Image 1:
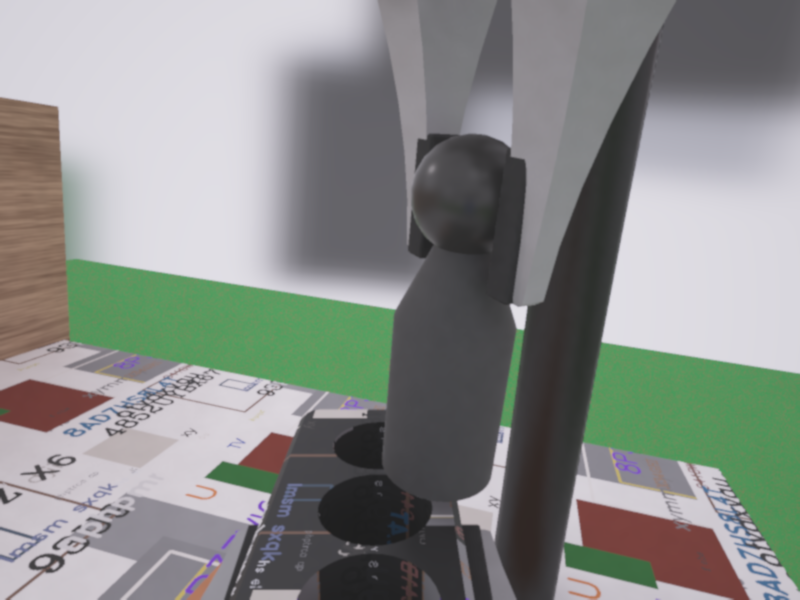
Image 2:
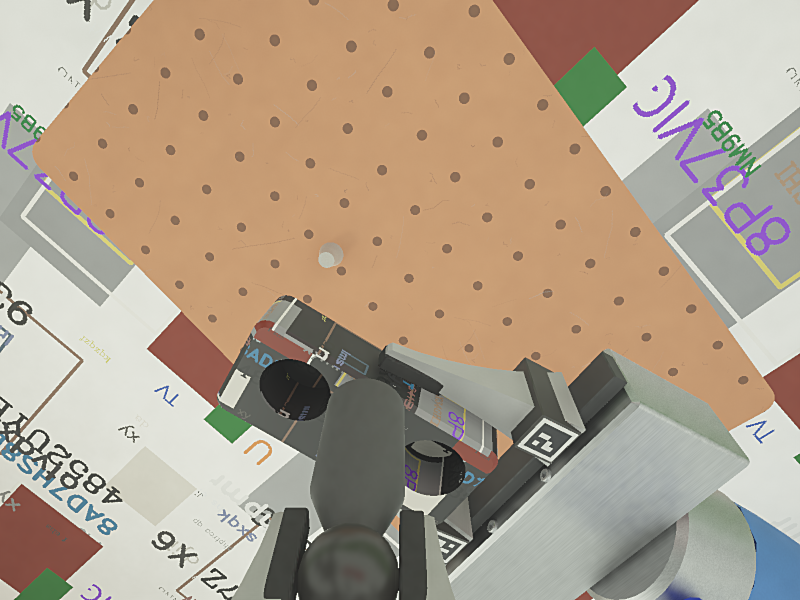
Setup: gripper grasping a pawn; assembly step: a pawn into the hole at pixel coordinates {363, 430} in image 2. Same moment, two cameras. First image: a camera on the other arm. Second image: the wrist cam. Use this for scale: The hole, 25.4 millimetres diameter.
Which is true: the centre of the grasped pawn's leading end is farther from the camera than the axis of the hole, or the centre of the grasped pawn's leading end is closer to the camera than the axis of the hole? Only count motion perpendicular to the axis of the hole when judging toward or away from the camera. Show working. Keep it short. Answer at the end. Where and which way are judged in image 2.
Image 2: leading end at (366, 410), hole at (363, 430)
Image 1: leading end at (436, 464), hole at (375, 506)
Let g be the gap along the axis, d the offset away from image 2's camera, and s the offset to the right in image 2
s ≈ -1.3 mm
In image 2 it looks -6.4 mm out along the axis: 0.65 g + 0.76 d = -6.4
In image 1 it looks 8.5 mm out along the axis: 0.82 g - 0.12 d - 0.57 s = 8.5
Solving: g = 7.3 mm, d = -14.7 mm
Answer: closer
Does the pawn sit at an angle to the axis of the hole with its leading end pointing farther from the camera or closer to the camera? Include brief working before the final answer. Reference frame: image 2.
If it were straight, the pawn would be seen about 38° from end-on
It's seen about 36° from end-on
Its tail end leans 38 - 36 = 2° closer to the camera, so its leading end points farther from the camera
Answer: farther
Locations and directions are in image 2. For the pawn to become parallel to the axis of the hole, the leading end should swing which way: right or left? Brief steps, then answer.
Leading end at (366, 410)
50 mm back along its center line: (353, 536)
If it were straight, that would be at (324, 535)
The difference has a component of 27.8 px right
At about 4.17 px/mm, that's 27.8 / 4.17 = 6.7 mm
Its tail end leans asin(6.7 / 50) = 8° that way, so its leading end points left
Answer: right
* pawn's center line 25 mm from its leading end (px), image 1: (448, 367)
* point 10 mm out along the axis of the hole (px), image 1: (374, 466)
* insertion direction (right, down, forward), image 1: [0.00, 0.97, 0.24]
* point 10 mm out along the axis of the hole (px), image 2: (357, 449)
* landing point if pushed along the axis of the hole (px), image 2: (370, 396)
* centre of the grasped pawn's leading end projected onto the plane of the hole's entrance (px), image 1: (436, 492)
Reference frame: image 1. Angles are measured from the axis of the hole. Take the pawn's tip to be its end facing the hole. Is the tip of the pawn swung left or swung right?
It's swung left.
